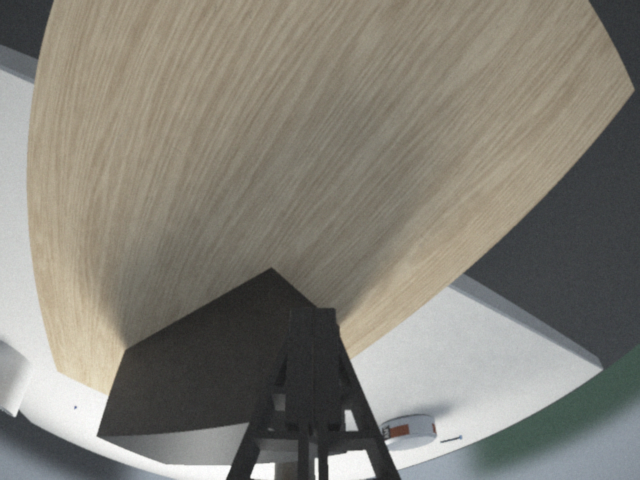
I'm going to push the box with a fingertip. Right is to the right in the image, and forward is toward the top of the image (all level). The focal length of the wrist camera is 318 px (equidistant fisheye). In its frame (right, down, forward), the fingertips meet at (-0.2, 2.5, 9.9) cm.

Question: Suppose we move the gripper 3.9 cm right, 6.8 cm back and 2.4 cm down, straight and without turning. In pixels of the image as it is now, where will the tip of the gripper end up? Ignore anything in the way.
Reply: (388, 355)

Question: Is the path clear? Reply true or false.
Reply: true

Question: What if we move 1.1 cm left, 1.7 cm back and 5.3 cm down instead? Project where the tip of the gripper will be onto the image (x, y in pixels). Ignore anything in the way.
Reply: (290, 251)

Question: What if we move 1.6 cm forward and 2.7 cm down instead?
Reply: (312, 229)
